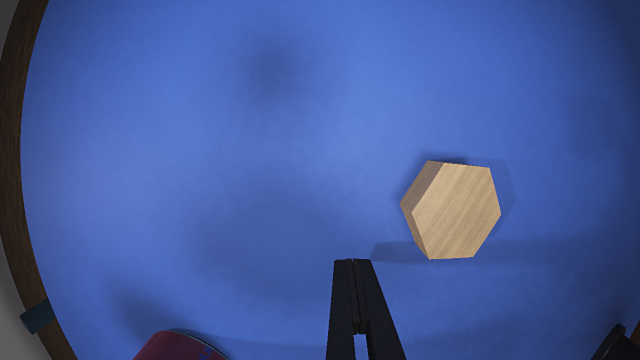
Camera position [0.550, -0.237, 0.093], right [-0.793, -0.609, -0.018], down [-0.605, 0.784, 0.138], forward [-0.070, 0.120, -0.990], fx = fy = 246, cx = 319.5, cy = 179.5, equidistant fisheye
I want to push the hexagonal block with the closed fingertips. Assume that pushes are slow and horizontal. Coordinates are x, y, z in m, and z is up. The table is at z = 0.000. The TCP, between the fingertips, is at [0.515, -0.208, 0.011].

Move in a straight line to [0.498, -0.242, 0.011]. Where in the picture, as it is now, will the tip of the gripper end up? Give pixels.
[439, 221]

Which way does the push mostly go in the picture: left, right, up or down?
right

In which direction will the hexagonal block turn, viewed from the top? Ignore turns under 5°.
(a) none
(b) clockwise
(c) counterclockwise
a
